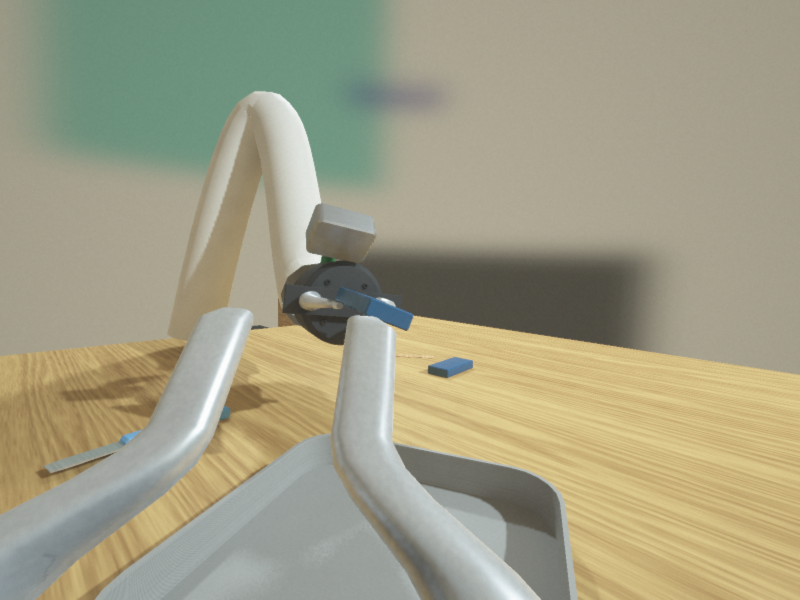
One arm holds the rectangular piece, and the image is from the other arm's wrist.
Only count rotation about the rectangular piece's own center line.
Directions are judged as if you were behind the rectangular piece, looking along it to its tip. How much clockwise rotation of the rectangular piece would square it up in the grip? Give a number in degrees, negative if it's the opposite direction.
16

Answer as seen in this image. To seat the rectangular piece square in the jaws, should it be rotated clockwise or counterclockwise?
Counterclockwise

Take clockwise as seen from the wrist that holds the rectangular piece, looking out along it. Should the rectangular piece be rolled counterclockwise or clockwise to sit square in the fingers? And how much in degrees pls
Clockwise, 16°
